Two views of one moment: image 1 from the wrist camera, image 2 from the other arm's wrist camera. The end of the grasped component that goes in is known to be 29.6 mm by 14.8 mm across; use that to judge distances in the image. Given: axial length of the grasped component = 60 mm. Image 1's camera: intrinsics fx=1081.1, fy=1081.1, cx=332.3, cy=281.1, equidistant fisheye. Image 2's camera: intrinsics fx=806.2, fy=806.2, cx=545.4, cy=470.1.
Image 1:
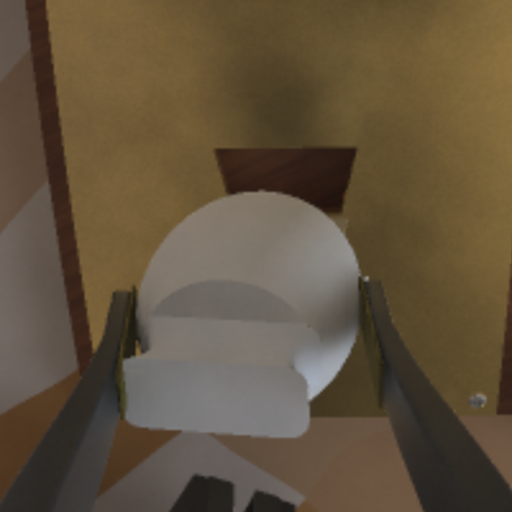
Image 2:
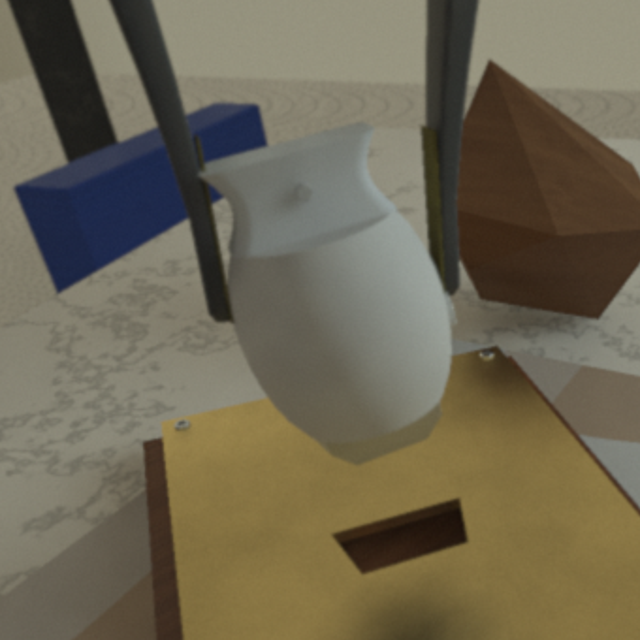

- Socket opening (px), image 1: [286, 181]
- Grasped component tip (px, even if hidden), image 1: [277, 239]
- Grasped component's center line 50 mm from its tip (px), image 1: [225, 365]
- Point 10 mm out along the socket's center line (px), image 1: [284, 202]
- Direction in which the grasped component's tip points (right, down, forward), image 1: [0.12, -0.44, 0.89]
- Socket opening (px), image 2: [406, 536]
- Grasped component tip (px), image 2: [387, 442]
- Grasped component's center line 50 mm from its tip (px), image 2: [306, 206]
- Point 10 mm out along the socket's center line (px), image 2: [400, 502]
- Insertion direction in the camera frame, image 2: [0.02, 0.80, 0.60]
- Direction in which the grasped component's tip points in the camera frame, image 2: [0.18, 0.81, 0.55]
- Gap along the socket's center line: 26 mm
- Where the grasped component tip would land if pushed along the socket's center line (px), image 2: [403, 536]
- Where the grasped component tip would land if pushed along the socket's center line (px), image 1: [283, 180]

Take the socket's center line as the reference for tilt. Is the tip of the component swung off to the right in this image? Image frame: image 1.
Yes.

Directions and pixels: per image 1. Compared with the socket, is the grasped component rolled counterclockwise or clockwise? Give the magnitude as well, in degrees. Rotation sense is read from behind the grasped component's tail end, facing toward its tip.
0 degrees

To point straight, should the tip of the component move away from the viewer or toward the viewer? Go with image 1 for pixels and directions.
toward

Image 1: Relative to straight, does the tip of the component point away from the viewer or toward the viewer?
away

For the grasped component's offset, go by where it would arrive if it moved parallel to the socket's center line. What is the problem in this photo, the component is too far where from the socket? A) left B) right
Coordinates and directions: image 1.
A

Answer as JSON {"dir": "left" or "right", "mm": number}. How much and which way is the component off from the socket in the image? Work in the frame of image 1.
{"dir": "left", "mm": 1}

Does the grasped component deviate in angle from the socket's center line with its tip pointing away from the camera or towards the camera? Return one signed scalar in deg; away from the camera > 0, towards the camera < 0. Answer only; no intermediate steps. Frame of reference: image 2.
-5

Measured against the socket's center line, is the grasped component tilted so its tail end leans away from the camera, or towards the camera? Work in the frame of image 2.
Away
